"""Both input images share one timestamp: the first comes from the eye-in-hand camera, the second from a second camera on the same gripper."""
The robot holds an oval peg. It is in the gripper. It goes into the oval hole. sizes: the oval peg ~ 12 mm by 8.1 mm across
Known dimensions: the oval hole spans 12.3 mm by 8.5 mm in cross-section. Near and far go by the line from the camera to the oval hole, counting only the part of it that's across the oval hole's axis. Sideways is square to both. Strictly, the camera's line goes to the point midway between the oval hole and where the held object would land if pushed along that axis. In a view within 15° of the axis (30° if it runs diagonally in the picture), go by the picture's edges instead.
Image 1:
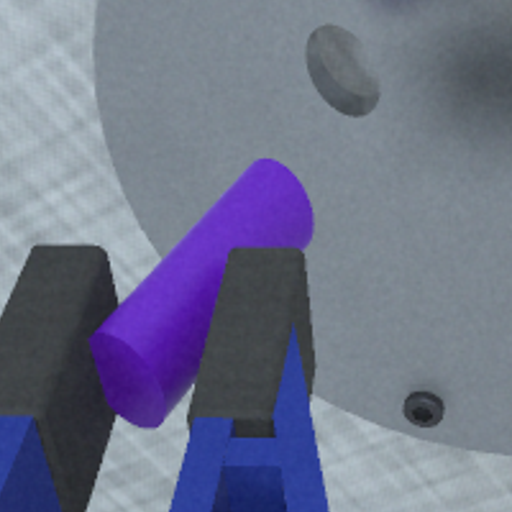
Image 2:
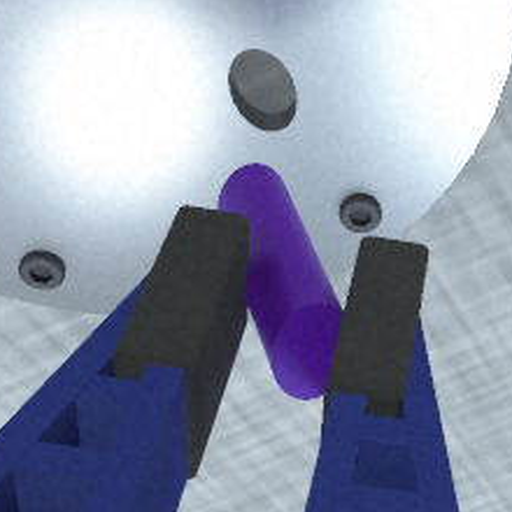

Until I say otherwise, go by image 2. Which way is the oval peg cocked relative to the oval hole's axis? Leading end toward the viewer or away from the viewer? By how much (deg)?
3.8° away

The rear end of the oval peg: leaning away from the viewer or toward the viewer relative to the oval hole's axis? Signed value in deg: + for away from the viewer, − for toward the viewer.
-3.8

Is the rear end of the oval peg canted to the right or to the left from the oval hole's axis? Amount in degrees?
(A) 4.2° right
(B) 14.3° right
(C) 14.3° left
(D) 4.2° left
B

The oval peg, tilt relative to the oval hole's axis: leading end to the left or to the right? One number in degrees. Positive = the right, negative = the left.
-14.3

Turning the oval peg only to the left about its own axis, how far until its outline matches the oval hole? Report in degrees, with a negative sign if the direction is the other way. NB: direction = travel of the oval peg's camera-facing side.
17.6

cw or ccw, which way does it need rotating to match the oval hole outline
ccw
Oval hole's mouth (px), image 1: [343, 72]
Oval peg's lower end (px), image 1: [279, 206]
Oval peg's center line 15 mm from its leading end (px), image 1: [199, 297]
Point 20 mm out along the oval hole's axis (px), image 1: [298, 166]
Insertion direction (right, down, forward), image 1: [0.16, -0.68, 0.72]
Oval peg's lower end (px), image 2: [253, 209]
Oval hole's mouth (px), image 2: [263, 91]
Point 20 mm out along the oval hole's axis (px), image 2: [256, 173]
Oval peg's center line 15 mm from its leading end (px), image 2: [283, 283]
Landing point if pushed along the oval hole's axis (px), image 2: [263, 91]
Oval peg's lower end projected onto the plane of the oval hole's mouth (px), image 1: [343, 71]
